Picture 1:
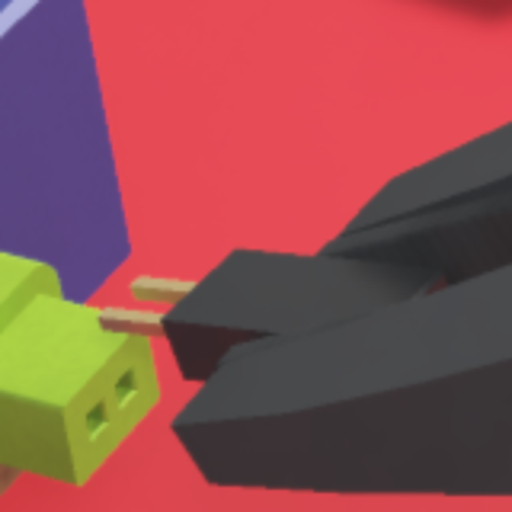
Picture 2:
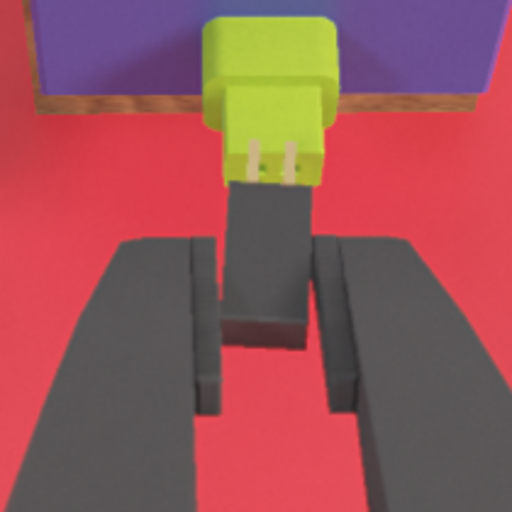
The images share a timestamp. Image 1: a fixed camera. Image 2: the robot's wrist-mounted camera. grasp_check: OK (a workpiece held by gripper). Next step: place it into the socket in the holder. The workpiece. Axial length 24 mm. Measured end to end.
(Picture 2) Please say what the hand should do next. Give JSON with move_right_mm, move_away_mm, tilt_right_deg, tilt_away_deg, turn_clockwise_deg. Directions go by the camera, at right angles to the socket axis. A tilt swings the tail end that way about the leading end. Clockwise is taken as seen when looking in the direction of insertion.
{"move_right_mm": 0.0, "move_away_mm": 9.3, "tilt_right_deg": 4, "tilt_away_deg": 13, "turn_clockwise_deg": 0}
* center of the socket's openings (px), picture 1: (111, 403)
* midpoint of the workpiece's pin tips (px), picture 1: (121, 303)
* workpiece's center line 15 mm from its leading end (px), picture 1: (303, 324)
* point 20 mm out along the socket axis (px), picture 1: (380, 475)
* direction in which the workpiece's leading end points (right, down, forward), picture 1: [-0.80, -0.12, 0.59]
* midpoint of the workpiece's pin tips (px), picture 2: (272, 144)
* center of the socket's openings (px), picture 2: (273, 169)
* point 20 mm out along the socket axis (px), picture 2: (280, 344)
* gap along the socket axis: 2.8 mm
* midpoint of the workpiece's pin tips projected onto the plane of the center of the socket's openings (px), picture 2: (271, 120)
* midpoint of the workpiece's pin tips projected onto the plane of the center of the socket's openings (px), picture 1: (83, 293)
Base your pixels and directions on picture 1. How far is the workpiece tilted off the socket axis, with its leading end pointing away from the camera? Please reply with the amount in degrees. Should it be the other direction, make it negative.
12
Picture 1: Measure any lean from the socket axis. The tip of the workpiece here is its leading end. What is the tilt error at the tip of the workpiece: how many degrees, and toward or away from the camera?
12° away from the camera
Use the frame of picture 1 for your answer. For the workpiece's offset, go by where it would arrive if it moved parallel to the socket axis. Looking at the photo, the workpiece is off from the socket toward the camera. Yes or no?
Yes
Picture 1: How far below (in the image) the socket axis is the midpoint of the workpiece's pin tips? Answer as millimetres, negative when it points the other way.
-6.3
